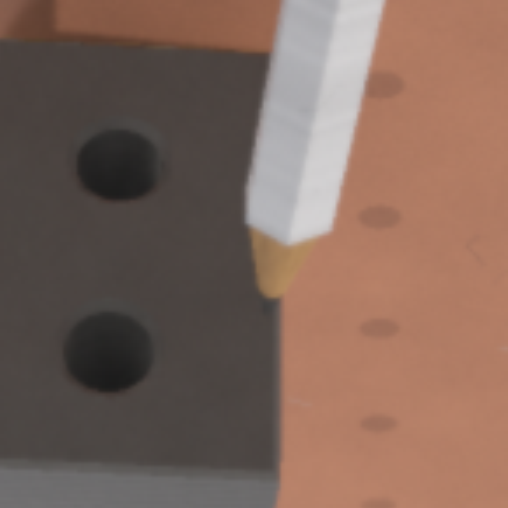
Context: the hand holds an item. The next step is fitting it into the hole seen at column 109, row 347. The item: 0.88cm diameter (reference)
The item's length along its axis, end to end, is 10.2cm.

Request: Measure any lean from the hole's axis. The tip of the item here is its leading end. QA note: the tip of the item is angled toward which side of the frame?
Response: Left
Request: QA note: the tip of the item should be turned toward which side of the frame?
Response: Right
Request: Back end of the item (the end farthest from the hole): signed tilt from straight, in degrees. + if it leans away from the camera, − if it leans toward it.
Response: 8°
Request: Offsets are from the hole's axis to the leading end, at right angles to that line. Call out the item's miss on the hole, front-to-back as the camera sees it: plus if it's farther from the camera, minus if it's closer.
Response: -1 mm
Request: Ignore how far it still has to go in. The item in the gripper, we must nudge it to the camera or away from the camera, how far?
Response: Away from the camera, 1 mm.
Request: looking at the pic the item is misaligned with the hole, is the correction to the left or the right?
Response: to the left
